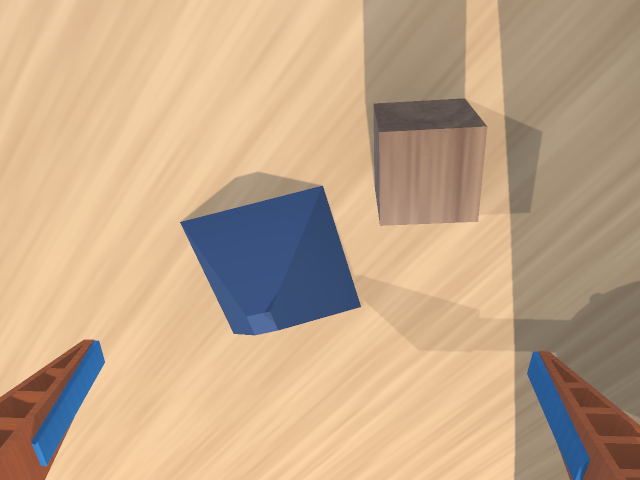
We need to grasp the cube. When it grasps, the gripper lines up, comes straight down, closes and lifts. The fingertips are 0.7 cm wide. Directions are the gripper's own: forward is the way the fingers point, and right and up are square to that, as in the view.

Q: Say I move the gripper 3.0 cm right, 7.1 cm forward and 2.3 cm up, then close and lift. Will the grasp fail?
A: No.
